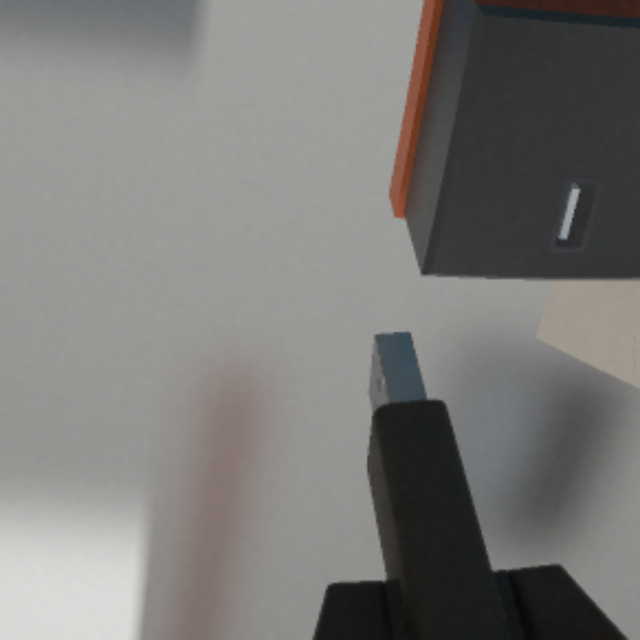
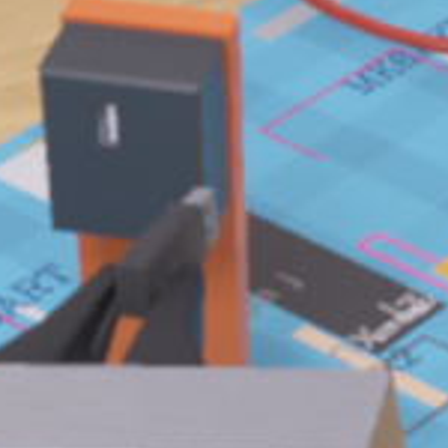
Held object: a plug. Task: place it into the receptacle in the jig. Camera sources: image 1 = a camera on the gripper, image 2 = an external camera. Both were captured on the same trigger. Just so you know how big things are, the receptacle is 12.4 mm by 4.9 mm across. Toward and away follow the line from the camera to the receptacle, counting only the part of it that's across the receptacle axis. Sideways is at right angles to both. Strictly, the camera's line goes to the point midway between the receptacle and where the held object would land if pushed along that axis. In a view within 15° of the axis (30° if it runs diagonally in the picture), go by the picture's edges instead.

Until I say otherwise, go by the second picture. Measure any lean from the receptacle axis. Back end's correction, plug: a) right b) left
a

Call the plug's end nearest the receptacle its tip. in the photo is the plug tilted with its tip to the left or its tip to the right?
right

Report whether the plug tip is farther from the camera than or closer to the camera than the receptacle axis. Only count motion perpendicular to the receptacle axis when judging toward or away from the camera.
Closer

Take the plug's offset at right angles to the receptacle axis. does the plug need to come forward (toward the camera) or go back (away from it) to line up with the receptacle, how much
back, 18.3 mm

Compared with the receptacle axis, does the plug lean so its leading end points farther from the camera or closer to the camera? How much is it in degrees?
Farther, 8°

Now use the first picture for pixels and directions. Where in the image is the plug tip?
(388, 362)

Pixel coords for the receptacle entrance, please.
(575, 216)

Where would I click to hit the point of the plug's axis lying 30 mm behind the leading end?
(433, 560)

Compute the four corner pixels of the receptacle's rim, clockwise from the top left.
(570, 183), (597, 184), (580, 247), (554, 247)

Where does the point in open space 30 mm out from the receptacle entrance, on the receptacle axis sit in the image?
(637, 310)

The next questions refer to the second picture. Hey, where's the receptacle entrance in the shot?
(107, 125)

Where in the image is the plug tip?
(207, 211)

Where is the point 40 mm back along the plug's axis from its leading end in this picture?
(147, 277)

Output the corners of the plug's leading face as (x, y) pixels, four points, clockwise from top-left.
(196, 187), (214, 188), (219, 235), (201, 235)

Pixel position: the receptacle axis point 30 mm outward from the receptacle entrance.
(72, 189)

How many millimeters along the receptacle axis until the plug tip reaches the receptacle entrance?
37.8 mm

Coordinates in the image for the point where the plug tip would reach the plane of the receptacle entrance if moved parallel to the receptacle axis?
(246, 129)

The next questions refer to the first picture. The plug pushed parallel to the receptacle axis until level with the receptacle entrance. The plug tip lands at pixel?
(362, 224)

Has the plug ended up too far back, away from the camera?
No

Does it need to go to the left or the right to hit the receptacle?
right

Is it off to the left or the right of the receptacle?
left
